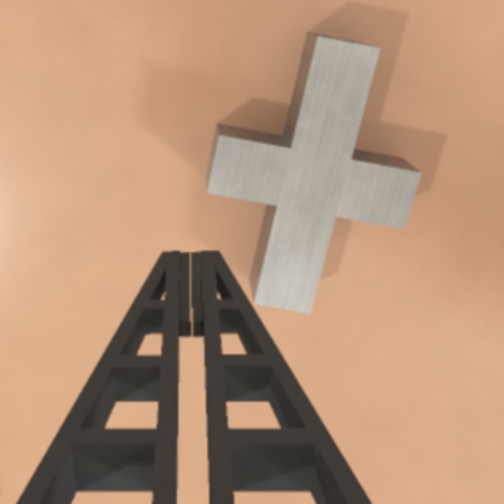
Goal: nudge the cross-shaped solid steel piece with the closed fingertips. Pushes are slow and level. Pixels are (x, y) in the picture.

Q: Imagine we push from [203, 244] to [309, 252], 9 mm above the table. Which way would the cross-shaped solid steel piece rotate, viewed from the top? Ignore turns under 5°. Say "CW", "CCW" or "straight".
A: CCW
